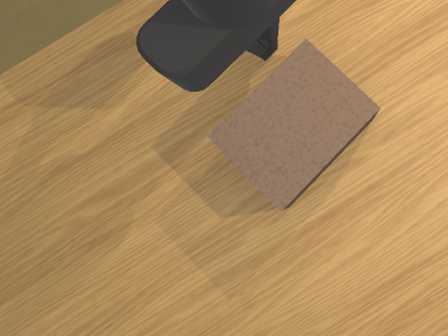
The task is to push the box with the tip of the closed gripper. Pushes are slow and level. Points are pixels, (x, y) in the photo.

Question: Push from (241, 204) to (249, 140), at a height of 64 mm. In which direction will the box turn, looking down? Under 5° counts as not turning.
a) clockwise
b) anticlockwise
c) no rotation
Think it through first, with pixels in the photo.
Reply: In the photo, it goes mostly up.
The center of mass is at (297, 127).
The push's line passes left of the center of mass.
Pushing up, left of the center of mass, turns it clockwise.
Answer: a
